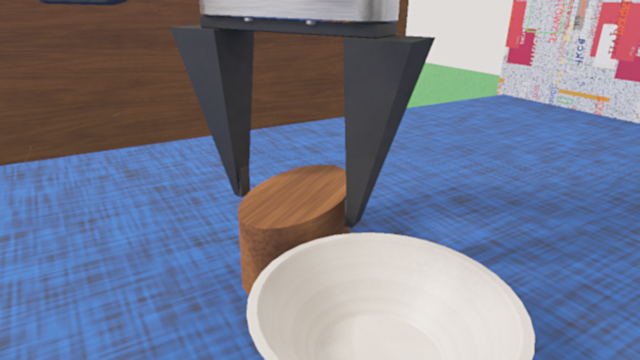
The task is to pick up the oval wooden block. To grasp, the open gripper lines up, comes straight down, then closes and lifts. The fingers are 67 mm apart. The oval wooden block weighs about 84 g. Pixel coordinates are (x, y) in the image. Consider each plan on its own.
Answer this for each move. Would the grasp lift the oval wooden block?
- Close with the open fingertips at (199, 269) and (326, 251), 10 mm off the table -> No.
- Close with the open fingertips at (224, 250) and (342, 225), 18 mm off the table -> No.
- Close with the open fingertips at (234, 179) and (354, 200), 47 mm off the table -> No.
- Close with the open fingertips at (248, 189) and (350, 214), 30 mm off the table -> Yes.
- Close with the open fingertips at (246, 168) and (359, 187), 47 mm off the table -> No.
